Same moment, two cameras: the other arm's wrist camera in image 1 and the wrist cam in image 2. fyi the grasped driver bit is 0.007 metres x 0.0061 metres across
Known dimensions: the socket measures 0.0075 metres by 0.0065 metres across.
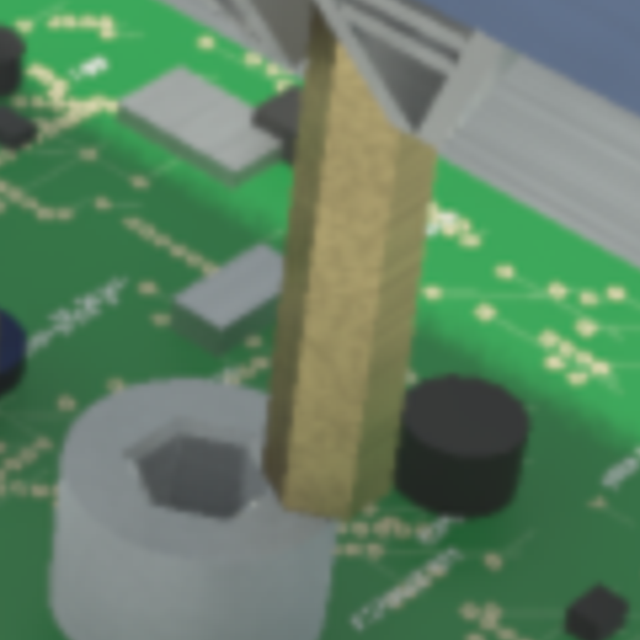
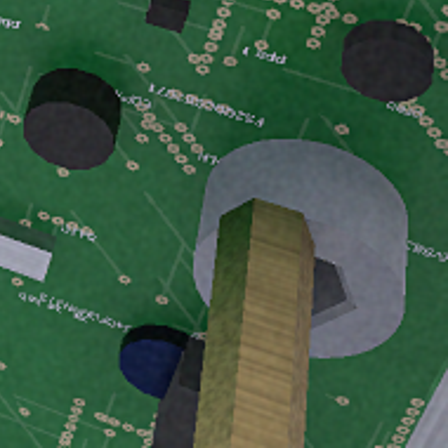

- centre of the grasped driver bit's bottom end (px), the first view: (324, 485)
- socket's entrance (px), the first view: (203, 468)
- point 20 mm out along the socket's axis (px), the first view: (241, 167)
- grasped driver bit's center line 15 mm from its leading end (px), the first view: (352, 264)
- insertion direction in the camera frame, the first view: [-0.05, 0.80, 0.60]
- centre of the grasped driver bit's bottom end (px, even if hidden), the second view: (267, 227)
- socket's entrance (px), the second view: (296, 287)
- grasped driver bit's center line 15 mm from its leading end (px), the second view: (255, 367)
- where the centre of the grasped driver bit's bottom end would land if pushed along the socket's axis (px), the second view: (267, 225)
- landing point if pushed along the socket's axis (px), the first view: (323, 488)
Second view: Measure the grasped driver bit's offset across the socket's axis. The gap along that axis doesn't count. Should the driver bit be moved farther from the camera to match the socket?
Yes
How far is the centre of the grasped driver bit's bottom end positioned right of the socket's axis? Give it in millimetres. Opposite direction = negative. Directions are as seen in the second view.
-2
